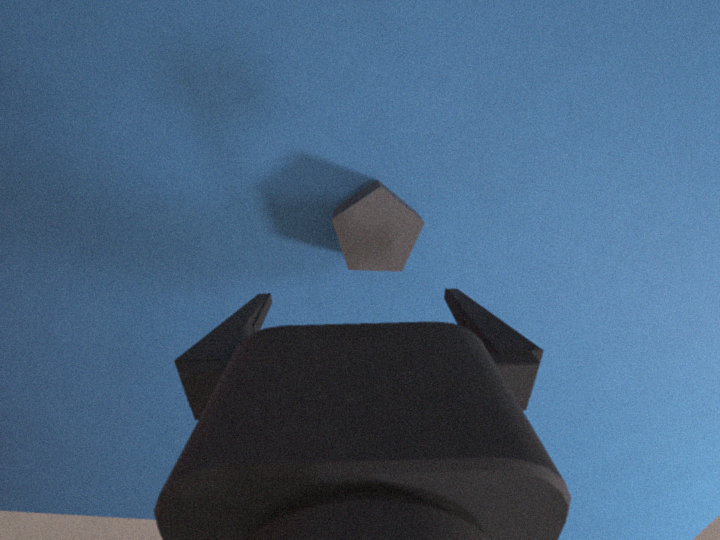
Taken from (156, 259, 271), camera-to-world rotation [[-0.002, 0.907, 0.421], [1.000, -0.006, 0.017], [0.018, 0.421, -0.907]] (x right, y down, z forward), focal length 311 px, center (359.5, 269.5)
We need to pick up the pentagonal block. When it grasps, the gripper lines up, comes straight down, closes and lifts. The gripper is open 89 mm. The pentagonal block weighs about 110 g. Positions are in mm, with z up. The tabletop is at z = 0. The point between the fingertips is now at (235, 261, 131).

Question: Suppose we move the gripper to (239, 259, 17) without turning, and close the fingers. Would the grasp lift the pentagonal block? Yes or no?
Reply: No

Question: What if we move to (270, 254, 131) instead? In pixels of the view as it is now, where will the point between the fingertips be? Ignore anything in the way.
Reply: (346, 349)

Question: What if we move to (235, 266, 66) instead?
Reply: (364, 249)
